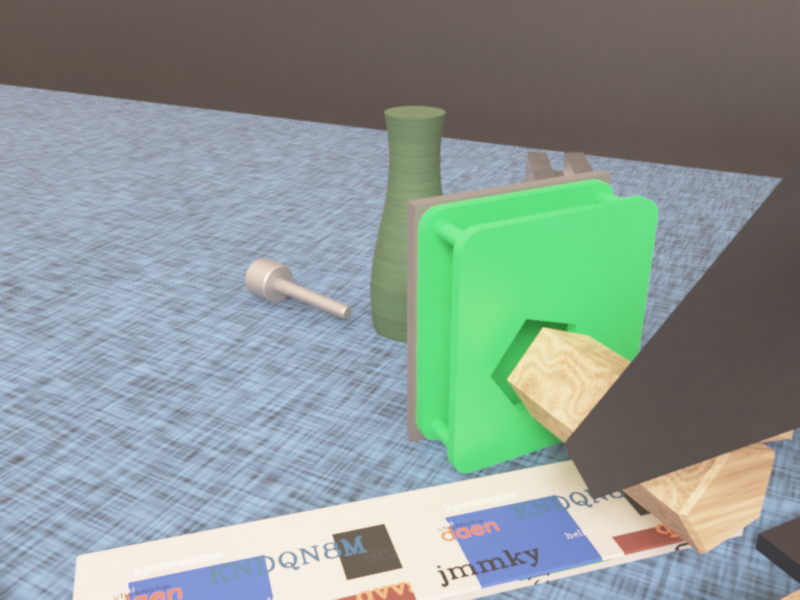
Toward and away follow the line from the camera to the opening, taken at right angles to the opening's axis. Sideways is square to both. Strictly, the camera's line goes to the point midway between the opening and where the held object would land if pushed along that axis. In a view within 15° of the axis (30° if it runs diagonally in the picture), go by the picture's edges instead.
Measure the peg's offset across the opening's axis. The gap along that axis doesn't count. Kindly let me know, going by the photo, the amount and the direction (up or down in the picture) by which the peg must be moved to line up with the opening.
Down, 0.7 mm
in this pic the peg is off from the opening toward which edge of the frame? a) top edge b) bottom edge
a
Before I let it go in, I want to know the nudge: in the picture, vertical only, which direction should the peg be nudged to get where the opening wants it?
Down
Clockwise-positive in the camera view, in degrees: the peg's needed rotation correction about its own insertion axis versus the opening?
-3°
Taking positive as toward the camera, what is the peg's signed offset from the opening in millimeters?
+2.0 mm
